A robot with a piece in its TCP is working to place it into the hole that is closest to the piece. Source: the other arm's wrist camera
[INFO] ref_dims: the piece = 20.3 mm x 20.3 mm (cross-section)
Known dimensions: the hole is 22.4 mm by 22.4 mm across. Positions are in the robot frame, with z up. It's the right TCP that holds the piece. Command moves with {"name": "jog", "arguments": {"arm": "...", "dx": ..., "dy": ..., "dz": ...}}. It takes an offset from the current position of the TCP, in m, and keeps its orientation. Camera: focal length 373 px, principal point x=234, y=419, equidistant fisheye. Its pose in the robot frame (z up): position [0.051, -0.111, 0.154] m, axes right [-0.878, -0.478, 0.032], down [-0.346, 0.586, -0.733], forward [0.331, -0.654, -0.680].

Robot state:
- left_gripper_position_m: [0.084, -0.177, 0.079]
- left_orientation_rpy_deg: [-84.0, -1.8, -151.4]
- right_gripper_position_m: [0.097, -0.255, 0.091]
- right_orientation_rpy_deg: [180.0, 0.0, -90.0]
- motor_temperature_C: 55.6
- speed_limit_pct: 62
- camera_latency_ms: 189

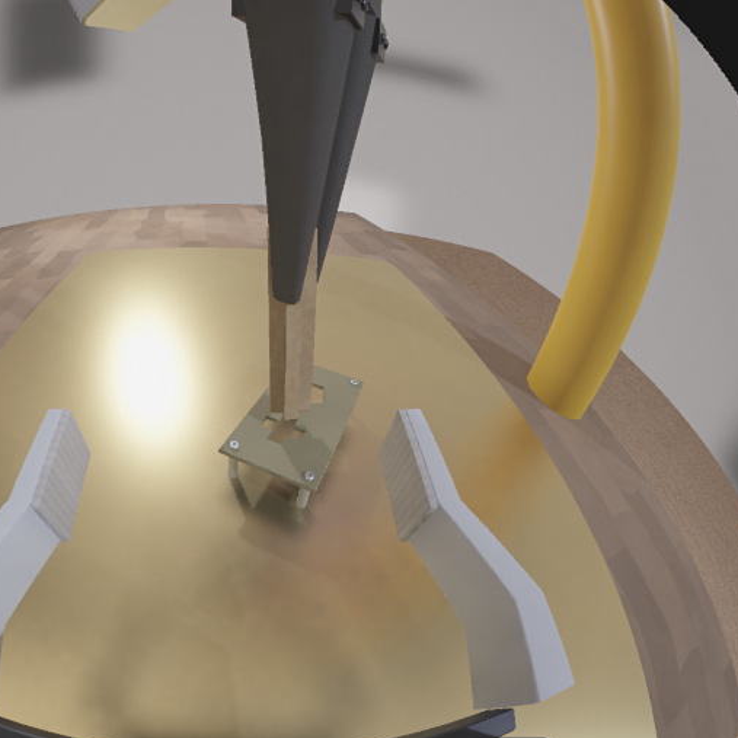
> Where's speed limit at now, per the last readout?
62%
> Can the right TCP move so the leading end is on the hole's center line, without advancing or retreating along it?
{"name": "jog", "arguments": {"arm": "right", "dx": 0.000, "dy": 0.006, "dz": 0.000}}
